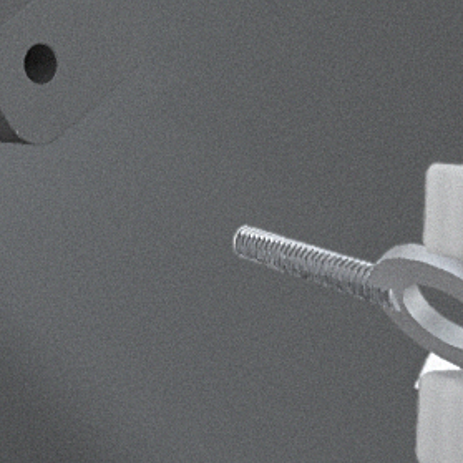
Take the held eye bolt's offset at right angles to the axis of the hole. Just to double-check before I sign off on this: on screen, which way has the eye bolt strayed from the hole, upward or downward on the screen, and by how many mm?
Downward, 20 mm

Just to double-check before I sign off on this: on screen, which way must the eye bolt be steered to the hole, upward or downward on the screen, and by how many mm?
Upward, 20 mm

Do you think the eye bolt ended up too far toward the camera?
No

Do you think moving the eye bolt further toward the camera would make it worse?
No

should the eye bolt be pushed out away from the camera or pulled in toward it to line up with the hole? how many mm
pulled in toward the camera, 25 mm

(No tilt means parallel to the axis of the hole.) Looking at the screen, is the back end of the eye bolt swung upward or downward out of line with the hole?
downward

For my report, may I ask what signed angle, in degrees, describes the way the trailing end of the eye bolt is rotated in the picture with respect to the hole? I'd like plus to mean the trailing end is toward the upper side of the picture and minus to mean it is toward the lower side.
-6.4°
